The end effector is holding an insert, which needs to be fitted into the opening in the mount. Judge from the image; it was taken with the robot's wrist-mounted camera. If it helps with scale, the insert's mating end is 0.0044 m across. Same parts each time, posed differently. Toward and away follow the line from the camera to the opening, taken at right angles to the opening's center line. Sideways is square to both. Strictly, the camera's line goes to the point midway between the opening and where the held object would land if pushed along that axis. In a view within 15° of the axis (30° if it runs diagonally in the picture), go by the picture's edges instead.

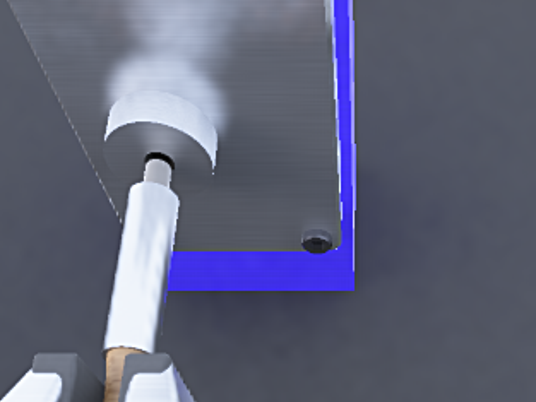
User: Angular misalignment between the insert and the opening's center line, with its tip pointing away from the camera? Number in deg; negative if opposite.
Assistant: 0

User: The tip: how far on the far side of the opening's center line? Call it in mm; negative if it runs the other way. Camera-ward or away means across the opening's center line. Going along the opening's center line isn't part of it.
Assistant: 0.0

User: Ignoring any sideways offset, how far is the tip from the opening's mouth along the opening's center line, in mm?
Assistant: 1.0 mm

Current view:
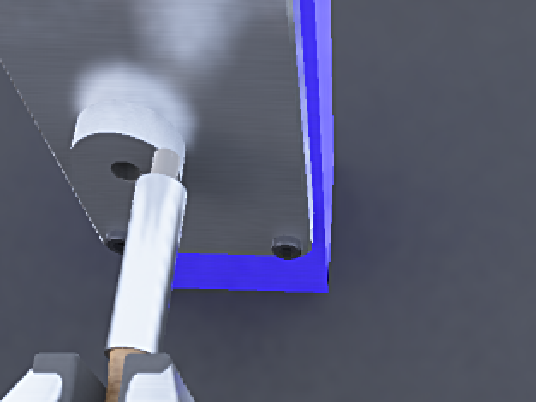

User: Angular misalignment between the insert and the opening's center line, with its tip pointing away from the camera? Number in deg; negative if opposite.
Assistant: -3

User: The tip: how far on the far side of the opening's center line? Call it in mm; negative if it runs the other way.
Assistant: -7.4

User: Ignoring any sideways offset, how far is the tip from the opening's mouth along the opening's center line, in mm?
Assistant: 0.2 mm

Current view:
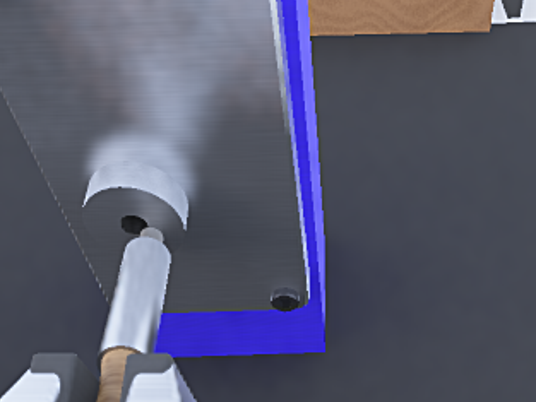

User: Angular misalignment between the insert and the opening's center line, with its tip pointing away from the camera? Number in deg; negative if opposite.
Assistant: 14

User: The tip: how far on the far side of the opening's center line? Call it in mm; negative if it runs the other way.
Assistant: 1.1

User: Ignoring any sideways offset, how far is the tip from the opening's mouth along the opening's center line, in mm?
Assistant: 0.7 mm

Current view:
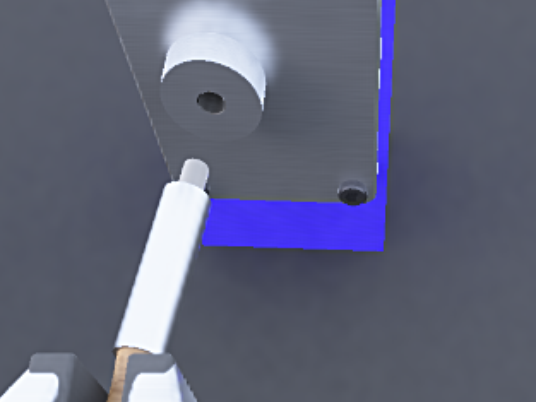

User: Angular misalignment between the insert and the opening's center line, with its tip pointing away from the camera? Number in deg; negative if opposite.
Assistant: -2

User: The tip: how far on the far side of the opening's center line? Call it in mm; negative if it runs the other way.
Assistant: -1.6

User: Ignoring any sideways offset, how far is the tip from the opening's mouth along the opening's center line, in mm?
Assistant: 17.1 mm
